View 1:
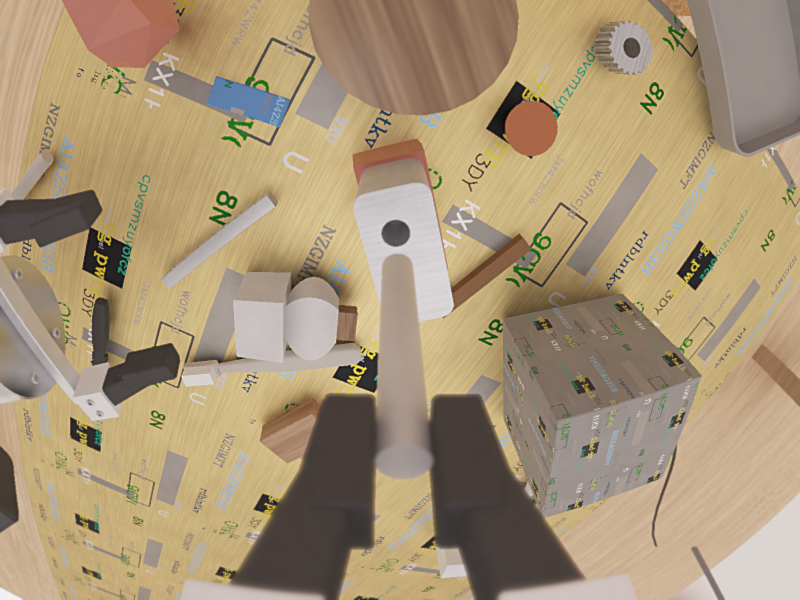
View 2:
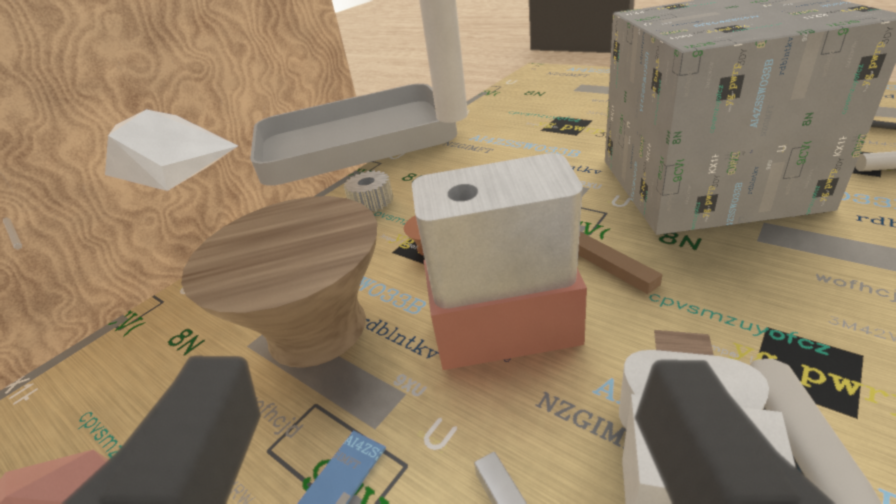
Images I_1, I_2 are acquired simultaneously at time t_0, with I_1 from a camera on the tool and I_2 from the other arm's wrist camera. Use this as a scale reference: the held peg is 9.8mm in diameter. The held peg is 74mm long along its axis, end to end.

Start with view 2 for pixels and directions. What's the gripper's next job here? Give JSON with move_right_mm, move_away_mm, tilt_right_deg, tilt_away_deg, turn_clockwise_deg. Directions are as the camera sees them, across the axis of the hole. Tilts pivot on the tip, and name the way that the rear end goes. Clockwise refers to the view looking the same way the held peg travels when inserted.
{"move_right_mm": 0.2, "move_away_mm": -0.2, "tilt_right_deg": 0, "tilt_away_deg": 0, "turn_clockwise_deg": 0}
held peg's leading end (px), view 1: [397, 267]
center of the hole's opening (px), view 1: [395, 233]
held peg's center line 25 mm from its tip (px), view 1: [398, 310]
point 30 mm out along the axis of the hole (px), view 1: [396, 269]
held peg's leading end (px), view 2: [452, 115]
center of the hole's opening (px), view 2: [462, 192]
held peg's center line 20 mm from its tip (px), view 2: [443, 49]
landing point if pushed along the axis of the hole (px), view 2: [462, 192]
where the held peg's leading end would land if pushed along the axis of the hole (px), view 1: [396, 232]
